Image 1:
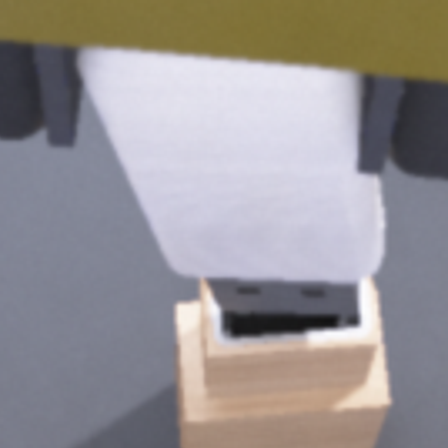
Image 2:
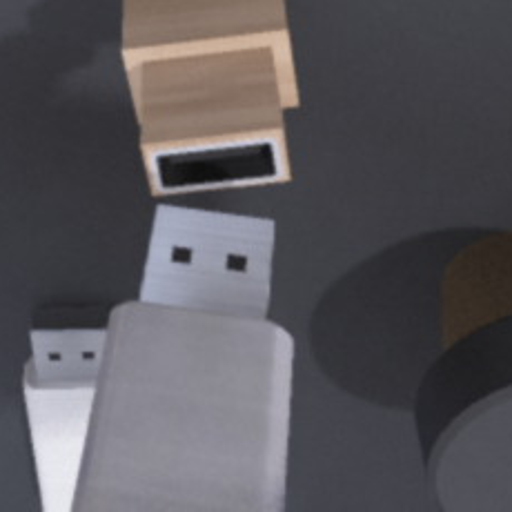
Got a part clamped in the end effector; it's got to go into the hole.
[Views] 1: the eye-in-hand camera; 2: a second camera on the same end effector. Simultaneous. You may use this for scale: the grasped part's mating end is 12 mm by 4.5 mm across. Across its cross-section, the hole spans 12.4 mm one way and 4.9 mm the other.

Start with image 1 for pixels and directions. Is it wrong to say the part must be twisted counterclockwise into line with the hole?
No

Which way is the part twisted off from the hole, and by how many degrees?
Clockwise, 10°

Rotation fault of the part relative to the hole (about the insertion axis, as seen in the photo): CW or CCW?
CW

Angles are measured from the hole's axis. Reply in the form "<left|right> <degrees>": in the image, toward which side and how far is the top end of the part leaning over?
left 8

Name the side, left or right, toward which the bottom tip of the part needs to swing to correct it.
left

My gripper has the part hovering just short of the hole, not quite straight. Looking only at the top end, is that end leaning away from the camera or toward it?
Toward the camera.

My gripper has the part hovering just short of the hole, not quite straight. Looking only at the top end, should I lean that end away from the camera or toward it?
Away from the camera.

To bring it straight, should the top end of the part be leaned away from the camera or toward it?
Lean it 3 degrees away from the camera.

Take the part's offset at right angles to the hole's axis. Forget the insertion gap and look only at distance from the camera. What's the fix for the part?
Move it away from the camera.

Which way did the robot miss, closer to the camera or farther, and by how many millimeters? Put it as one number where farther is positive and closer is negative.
-0.8 mm

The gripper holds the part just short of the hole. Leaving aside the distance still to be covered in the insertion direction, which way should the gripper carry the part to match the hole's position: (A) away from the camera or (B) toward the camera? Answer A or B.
A
